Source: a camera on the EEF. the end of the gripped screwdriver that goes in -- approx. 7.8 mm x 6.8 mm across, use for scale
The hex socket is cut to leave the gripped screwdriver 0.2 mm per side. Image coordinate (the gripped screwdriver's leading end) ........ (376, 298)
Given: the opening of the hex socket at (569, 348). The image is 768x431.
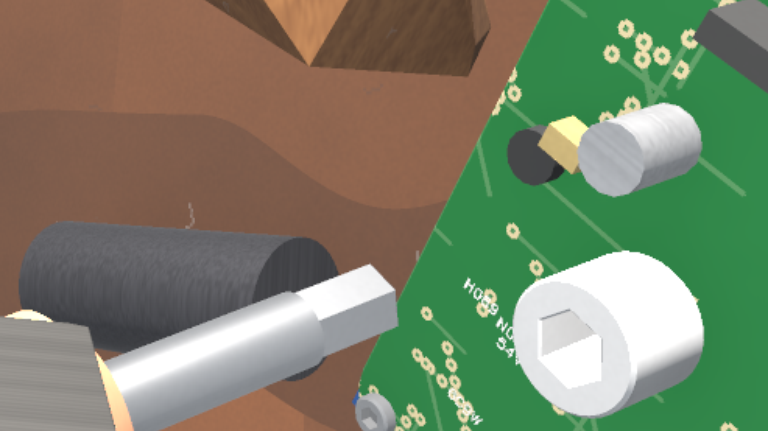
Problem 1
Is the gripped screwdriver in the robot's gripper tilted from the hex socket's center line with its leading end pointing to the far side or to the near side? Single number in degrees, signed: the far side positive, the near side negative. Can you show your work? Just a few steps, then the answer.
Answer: If it were straight, the gripped screwdriver would be seen about 50° from end-on
It's seen about 53° from end-on
Its back end leans 53 - 50 = 3° to the far side, so its leading end points to the near side
=> -3

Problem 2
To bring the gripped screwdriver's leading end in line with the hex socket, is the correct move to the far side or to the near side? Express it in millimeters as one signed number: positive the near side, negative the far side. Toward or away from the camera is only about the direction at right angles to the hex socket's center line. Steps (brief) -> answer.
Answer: Leading end at (376, 298), hex socket at (569, 348)
Gap along the axis ≈ 16.5 mm
Pushed straight in, it lands at (492, 256)
Its miss has a component of 31.2 px to the far side
Scale that way ≈ 7.22 px/mm
Offset = 31.2 / 7.22 = 4.3 mm
=> 4.3

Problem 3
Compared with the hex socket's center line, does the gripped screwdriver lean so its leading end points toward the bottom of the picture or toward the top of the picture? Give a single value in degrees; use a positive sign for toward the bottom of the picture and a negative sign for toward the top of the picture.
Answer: -1

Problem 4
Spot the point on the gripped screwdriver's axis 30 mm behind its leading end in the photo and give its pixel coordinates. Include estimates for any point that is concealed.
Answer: (127, 397)

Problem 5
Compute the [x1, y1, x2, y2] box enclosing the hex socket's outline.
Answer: [540, 312, 599, 385]

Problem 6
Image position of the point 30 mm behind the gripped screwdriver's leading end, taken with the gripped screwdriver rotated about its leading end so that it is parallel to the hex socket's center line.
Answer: (132, 386)
